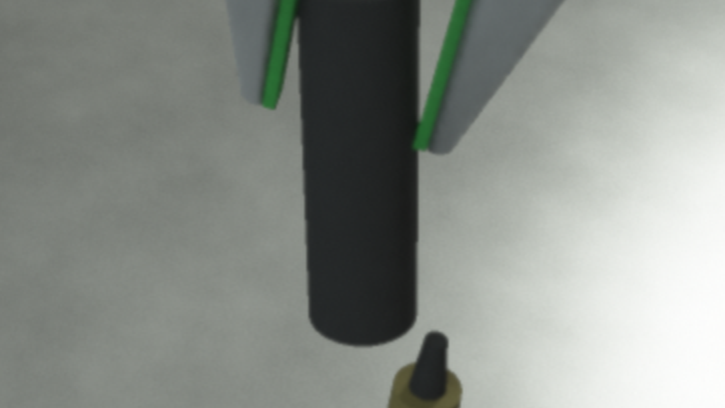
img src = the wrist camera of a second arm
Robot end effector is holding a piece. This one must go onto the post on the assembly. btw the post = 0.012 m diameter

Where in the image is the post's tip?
[436, 339]
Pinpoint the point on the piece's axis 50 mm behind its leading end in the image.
[358, 13]
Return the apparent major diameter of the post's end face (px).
24 px
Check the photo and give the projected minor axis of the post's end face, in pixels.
17 px
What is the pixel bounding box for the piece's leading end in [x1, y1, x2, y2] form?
[308, 283, 416, 348]
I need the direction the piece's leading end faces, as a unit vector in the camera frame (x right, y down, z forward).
[0.06, 0.84, 0.53]
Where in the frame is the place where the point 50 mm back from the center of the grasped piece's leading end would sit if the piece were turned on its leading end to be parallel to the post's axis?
[399, 40]
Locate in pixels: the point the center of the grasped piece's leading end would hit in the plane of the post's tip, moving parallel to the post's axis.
[361, 322]
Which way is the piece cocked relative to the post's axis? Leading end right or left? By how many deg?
right, 7°
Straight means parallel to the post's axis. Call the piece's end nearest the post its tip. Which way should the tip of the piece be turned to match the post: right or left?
Left
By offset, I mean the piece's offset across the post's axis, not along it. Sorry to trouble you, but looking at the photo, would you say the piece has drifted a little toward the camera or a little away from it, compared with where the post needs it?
away
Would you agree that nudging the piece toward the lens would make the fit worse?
No
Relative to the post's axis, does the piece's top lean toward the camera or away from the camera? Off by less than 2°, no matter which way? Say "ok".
away
